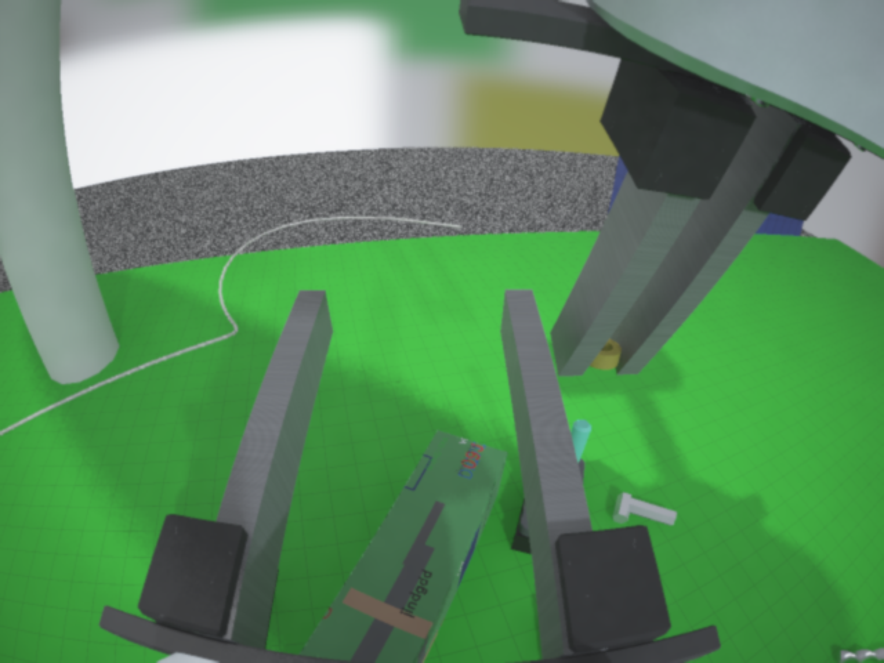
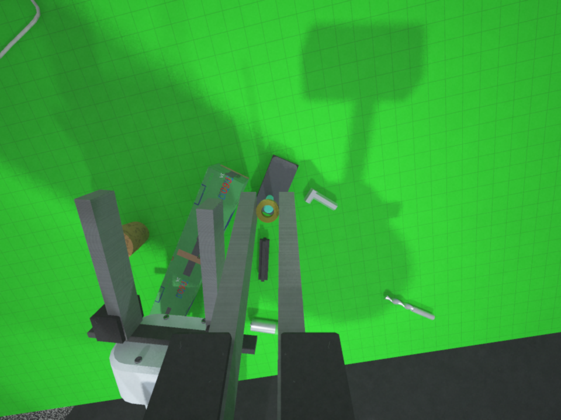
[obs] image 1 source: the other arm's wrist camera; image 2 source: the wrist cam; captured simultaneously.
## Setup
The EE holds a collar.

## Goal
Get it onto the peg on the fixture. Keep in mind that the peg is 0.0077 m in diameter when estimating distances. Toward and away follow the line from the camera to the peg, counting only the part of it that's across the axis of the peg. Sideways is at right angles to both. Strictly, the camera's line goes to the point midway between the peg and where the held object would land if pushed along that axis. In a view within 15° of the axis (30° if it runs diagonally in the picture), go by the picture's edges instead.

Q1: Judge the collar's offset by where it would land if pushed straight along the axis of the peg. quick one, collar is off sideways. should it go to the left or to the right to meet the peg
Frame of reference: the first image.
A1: to the right
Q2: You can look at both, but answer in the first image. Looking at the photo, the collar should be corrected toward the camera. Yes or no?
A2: Yes
